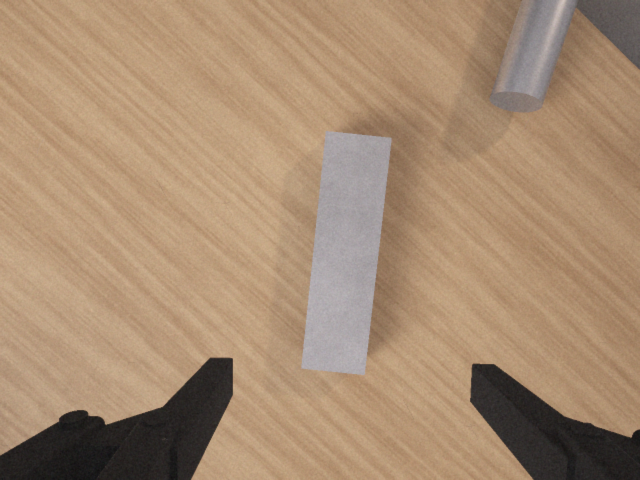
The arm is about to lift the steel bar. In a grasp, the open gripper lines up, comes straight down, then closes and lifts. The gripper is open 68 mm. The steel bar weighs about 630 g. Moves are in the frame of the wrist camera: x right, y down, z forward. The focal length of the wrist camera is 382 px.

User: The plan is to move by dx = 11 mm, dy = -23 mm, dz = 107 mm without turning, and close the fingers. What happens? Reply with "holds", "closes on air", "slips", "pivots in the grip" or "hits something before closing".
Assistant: holds
